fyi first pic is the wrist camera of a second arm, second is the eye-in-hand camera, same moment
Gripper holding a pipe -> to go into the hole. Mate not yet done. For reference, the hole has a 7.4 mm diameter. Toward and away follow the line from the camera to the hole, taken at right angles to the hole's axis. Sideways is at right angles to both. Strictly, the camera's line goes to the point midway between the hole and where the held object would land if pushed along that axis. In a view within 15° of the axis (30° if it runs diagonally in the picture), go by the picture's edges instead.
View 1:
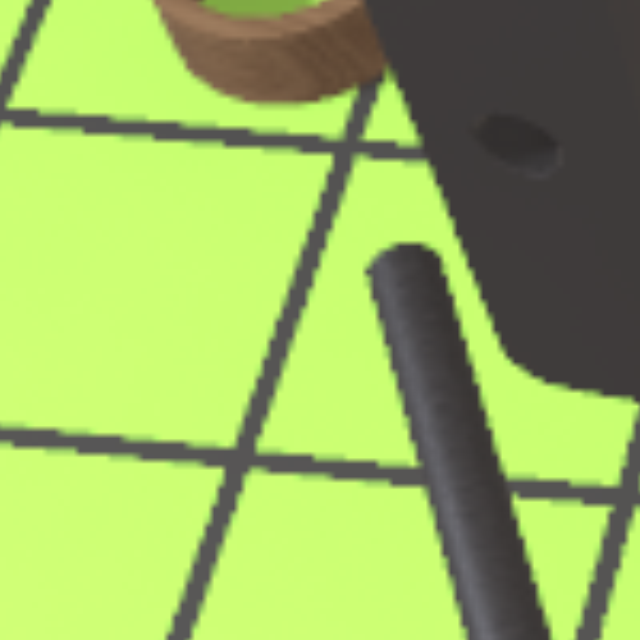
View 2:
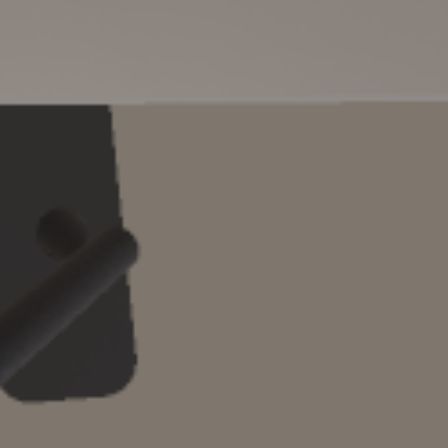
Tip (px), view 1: [404, 268]
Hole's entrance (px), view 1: [517, 145]
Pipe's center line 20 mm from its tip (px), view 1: [457, 456]
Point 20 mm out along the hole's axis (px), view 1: [431, 338]
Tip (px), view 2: [118, 247]
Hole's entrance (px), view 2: [61, 232]
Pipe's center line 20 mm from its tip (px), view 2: [69, 289]
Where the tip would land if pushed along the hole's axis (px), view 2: [93, 226]
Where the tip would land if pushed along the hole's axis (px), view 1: [463, 139]
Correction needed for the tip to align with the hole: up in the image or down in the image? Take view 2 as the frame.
Down
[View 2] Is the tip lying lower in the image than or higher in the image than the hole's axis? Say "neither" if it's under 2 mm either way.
neither
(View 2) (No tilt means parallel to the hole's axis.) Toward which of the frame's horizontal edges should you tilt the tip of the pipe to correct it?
Toward the bottom edge
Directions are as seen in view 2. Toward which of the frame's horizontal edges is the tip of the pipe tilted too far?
Toward the top edge
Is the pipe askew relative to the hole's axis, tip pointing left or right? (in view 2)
Right
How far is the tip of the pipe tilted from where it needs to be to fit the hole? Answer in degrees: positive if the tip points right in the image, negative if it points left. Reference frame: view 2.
+33°
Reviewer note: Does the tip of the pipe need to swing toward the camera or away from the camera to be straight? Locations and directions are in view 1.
The tip needs to swing 19° toward the camera.
